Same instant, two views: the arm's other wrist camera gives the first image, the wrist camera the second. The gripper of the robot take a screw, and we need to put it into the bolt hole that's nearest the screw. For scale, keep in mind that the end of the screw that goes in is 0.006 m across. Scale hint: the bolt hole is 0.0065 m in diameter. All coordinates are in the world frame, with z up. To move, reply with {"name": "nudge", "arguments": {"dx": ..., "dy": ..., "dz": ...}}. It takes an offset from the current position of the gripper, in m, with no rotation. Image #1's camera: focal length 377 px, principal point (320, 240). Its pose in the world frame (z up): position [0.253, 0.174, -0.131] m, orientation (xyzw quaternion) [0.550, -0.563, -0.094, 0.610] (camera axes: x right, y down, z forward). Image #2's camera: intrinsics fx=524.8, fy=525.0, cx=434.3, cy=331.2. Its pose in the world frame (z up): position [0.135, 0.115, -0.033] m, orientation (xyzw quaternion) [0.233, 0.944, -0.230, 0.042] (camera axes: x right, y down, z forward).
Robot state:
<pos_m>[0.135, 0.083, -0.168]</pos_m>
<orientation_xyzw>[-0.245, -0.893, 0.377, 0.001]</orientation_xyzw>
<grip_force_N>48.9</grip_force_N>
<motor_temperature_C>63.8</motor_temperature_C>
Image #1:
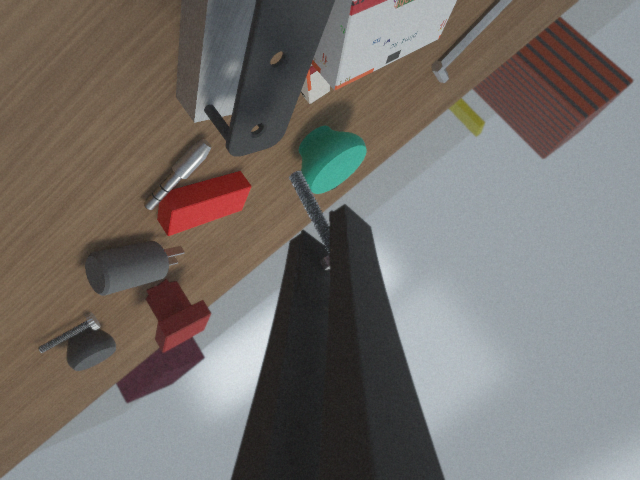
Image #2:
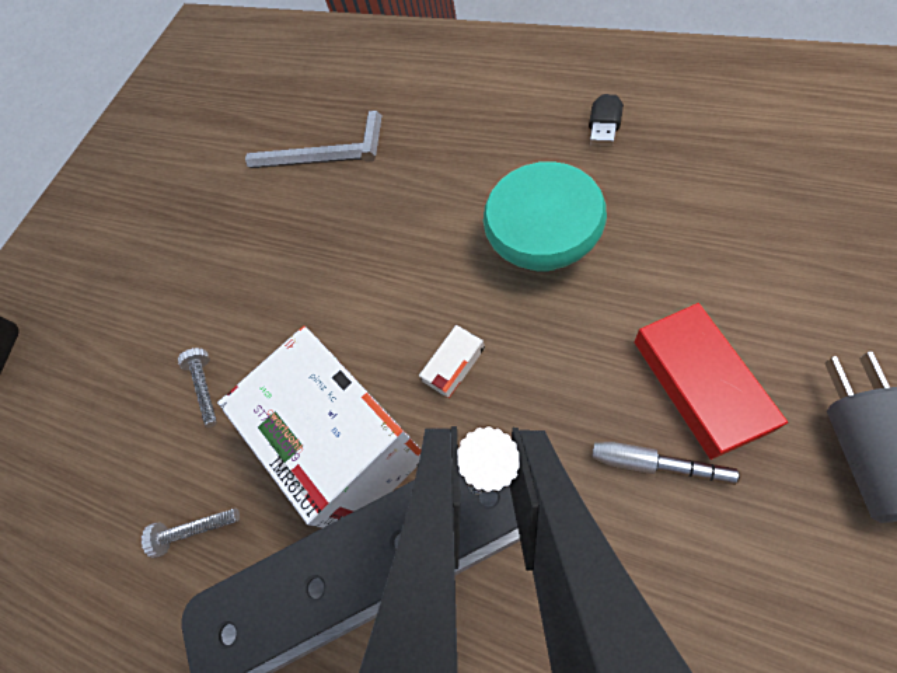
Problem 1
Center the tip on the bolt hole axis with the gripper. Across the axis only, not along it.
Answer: {"name": "nudge", "arguments": {"dx": -0.001, "dy": 0.000, "dz": 0.000}}

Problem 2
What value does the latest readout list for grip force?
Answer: 48.9 N

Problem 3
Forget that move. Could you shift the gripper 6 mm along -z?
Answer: {"name": "nudge", "arguments": {"dx": 0.000, "dy": 0.000, "dz": -0.006}}
